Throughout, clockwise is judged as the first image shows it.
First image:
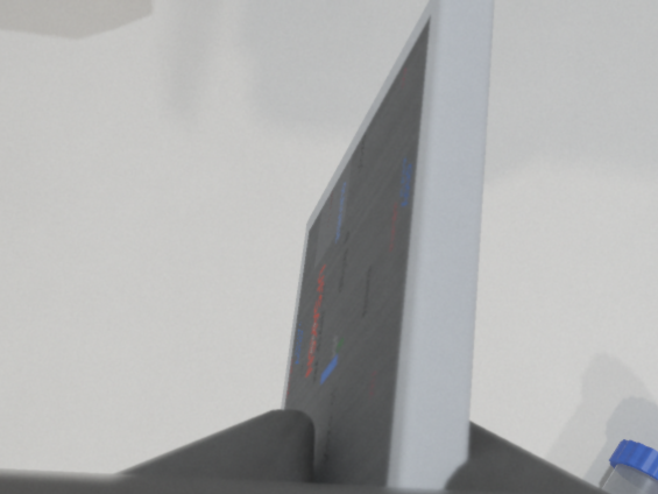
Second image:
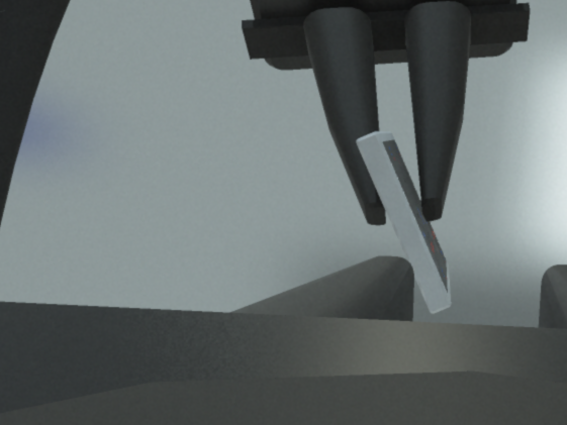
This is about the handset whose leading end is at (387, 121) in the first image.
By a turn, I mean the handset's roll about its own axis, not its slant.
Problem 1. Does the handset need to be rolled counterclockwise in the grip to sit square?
yes
